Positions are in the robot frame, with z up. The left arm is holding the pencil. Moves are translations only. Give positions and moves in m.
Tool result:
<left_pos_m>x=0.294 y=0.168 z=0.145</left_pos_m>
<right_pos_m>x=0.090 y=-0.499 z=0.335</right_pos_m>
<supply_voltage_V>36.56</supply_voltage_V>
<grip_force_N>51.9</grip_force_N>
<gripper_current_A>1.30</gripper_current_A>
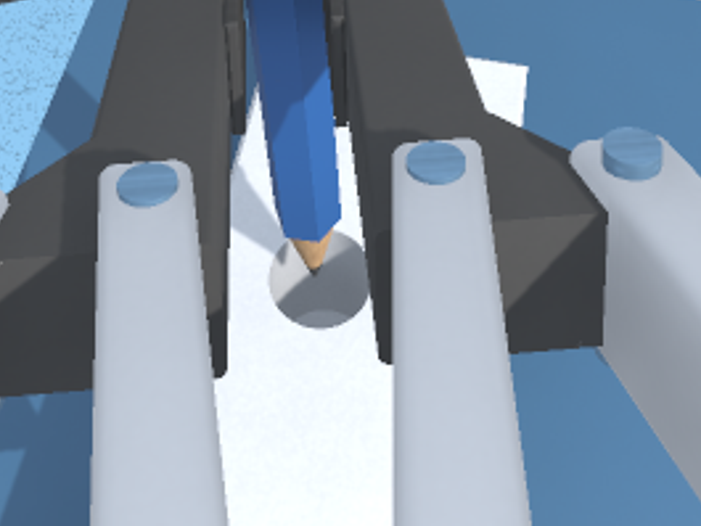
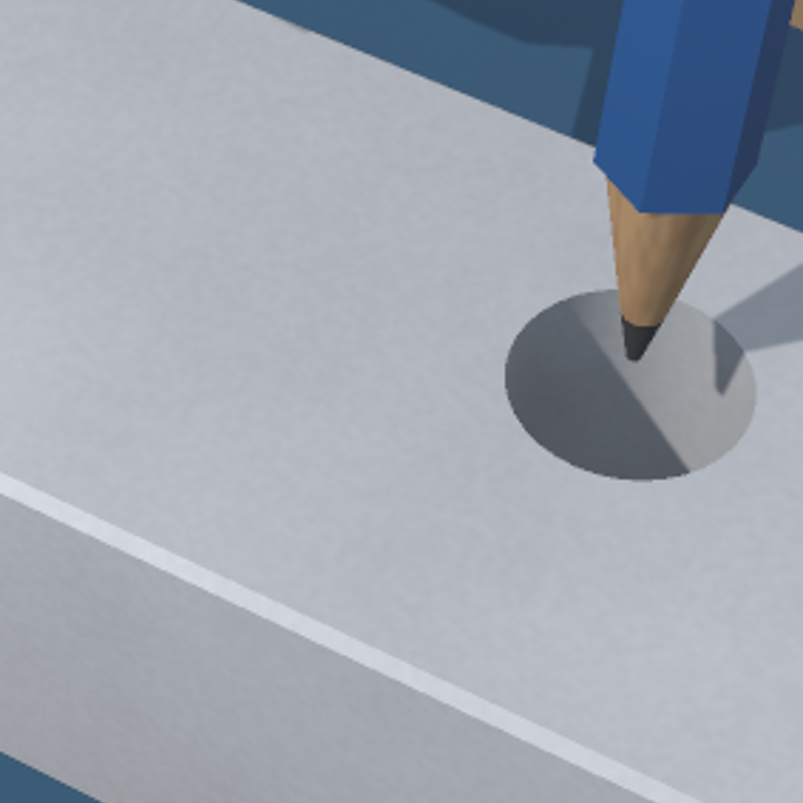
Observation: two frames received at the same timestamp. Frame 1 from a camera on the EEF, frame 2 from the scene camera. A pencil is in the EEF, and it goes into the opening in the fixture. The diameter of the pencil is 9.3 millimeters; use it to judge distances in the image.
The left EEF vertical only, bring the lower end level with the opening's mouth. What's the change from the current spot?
x=0.000 y=0.000 z=-0.002
